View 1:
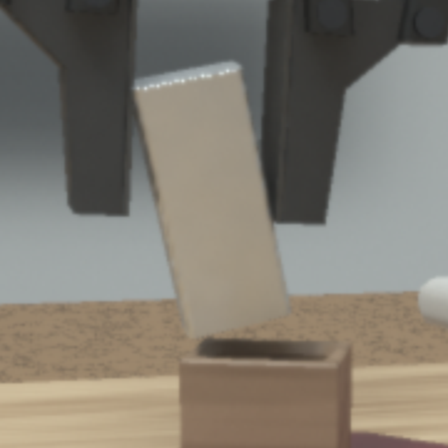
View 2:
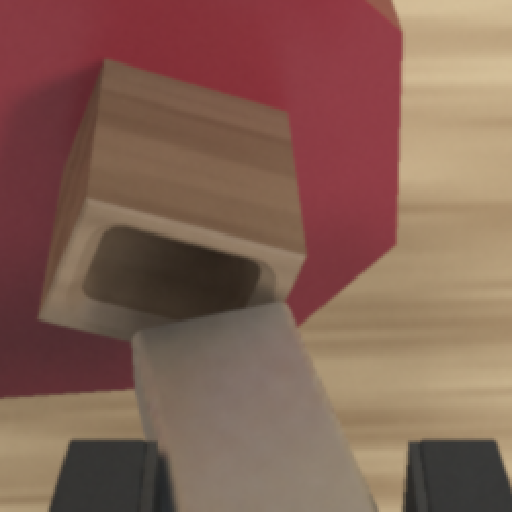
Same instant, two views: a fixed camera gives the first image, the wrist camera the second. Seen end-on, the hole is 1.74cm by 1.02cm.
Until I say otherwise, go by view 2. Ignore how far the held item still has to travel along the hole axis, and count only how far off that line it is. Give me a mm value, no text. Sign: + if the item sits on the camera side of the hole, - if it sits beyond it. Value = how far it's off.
-4
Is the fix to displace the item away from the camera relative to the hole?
No
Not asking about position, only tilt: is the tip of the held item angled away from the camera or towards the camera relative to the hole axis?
away
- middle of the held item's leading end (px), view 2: [213, 352]
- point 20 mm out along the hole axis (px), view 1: [267, 221]
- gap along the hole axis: 4 mm
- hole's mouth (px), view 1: [268, 350]
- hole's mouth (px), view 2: [171, 290]
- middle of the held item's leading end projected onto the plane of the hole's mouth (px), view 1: [237, 345]
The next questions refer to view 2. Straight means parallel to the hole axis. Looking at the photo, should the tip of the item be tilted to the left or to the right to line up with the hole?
To the right.
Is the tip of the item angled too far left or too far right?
Too far left
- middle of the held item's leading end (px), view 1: [236, 319]
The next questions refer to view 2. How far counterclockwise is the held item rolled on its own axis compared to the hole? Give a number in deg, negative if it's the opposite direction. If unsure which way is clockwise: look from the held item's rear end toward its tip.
21
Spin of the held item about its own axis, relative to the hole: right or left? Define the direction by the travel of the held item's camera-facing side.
left
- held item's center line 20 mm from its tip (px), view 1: [210, 195]
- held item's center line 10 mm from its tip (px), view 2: [236, 424]
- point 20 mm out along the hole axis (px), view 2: [167, 457]
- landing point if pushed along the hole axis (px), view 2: [212, 320]
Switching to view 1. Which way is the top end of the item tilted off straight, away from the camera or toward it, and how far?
Toward the camera, 7 degrees
